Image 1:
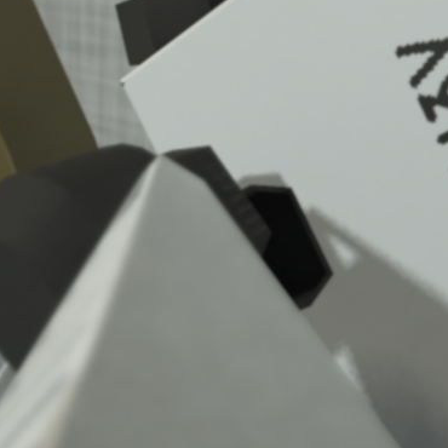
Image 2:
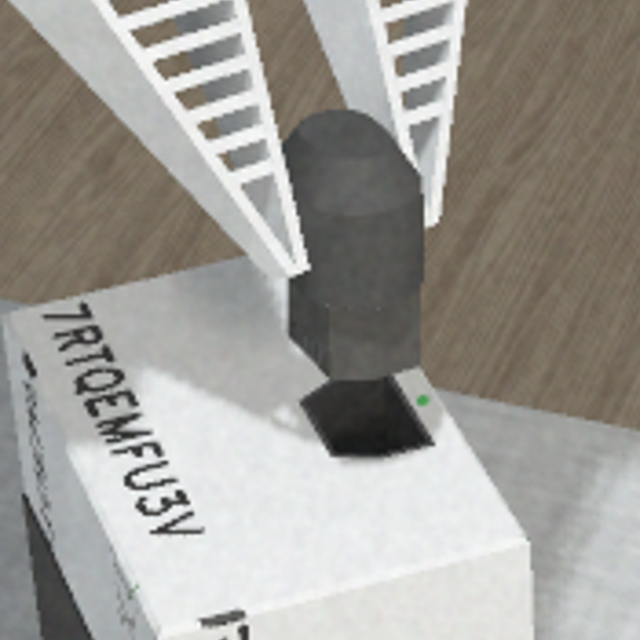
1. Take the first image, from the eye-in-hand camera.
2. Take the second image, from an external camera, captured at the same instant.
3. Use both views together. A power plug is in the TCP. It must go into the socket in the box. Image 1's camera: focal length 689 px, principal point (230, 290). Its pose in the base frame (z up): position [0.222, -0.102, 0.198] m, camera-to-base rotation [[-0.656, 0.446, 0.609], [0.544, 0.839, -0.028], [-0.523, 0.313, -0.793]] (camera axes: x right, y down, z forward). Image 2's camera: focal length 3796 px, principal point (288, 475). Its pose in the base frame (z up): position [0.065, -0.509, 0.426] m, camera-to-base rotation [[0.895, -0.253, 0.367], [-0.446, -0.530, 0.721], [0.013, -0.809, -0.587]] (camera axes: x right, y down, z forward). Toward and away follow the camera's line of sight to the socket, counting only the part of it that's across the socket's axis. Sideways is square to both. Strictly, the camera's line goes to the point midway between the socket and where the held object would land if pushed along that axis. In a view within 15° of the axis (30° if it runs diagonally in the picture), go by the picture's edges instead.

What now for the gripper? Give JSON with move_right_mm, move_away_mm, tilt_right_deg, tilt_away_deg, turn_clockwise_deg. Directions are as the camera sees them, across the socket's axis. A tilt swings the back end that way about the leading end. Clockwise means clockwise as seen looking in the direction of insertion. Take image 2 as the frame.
{"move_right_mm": 1.3, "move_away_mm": 9.2, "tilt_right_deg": -2, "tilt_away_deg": -4, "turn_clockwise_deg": 9}
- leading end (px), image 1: (208, 214)
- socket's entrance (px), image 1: (272, 249)
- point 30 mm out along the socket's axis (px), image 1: (171, 307)
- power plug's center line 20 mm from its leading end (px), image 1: (115, 265)
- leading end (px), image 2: (349, 348)
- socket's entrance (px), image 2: (362, 416)
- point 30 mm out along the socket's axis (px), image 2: (351, 247)
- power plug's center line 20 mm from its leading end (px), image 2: (347, 225)
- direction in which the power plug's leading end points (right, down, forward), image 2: [0.02, 0.84, 0.55]
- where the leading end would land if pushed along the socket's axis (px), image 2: (356, 455)
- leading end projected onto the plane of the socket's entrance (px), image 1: (269, 190)

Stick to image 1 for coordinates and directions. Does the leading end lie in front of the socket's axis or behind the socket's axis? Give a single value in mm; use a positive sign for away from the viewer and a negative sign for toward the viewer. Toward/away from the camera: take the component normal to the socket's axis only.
-3.8

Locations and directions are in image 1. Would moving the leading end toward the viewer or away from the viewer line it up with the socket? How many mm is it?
3.8 mm away
